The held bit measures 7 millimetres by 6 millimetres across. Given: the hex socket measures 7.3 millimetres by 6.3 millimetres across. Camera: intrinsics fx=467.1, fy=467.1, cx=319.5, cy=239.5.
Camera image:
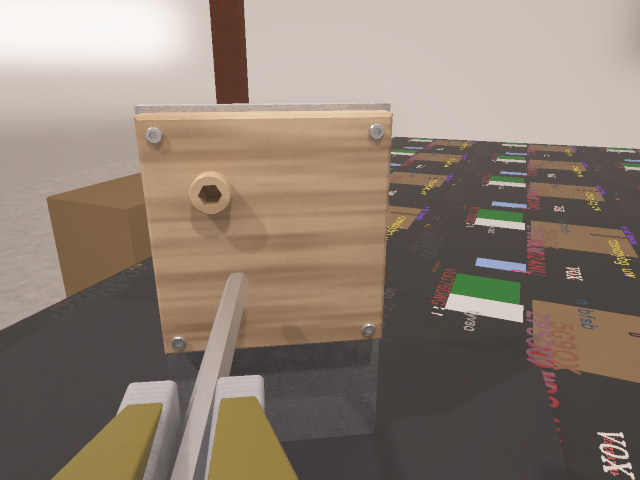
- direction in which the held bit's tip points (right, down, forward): [-0.05, -0.37, 0.93]
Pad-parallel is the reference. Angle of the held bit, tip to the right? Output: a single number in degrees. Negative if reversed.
5
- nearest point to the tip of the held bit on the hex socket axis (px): (209, 197)
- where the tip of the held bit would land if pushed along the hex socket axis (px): (238, 277)
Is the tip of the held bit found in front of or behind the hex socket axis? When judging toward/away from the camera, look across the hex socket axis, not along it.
behind
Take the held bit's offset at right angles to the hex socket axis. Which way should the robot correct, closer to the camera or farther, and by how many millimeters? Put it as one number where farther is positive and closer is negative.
-24.8 mm
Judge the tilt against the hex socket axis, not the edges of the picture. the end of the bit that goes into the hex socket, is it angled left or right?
right
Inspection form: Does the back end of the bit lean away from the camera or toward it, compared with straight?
The back end leans 3° away from the camera.
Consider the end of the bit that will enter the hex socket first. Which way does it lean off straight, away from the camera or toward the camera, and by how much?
Toward the camera, 3°
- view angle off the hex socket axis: 15°
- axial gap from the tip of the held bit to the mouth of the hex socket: 2.8 mm
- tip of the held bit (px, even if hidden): (237, 280)
